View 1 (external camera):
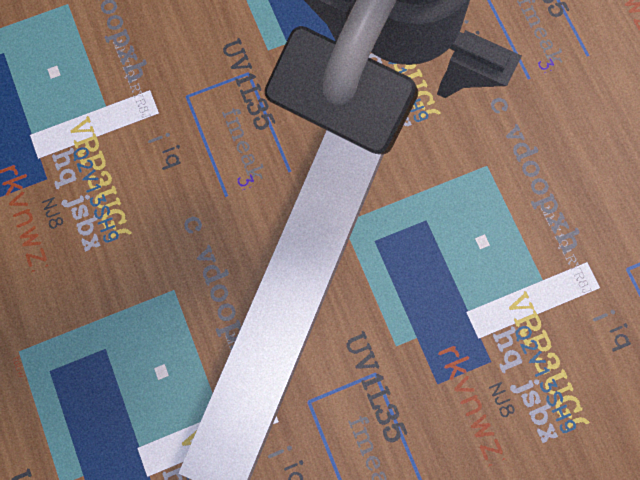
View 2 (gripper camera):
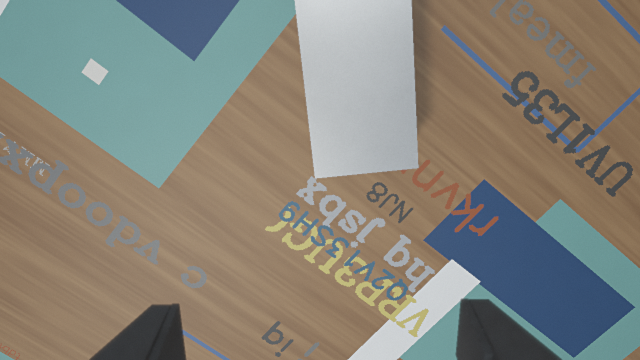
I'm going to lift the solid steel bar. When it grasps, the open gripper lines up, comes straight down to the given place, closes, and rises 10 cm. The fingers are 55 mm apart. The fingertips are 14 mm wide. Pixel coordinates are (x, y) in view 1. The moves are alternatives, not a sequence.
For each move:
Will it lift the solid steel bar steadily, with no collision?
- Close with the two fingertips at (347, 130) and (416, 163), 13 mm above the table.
No.
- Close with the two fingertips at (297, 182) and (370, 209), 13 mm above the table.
No.
